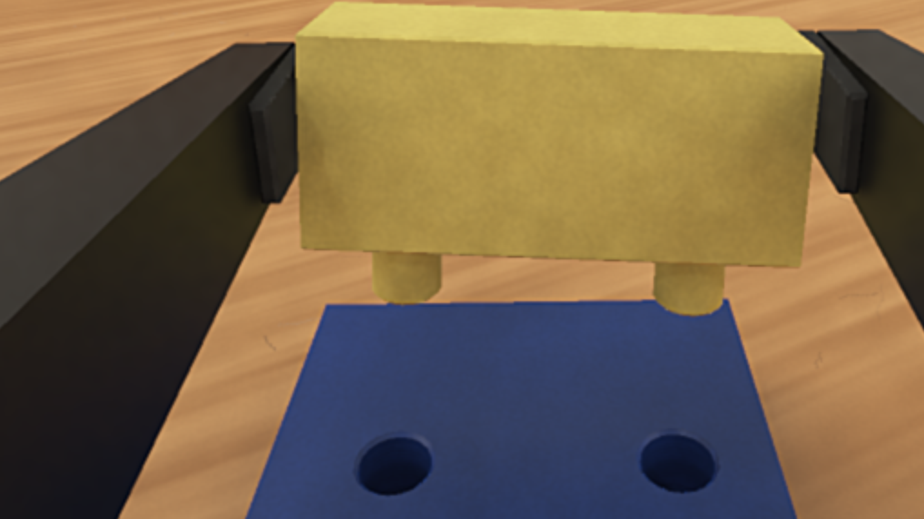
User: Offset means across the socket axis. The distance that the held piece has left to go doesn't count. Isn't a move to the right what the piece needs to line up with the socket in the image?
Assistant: No
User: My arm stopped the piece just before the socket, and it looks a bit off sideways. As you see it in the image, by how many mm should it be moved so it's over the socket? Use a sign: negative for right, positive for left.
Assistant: +2.1 mm
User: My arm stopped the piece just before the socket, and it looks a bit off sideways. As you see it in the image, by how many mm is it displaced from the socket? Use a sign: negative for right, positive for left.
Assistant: -2.1 mm
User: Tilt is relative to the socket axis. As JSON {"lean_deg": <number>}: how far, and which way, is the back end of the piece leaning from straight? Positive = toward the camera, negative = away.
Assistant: {"lean_deg": -6}
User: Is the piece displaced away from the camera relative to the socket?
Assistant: Yes
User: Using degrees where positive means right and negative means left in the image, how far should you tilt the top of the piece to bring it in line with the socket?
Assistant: -4°
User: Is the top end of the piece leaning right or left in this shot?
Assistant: Right.
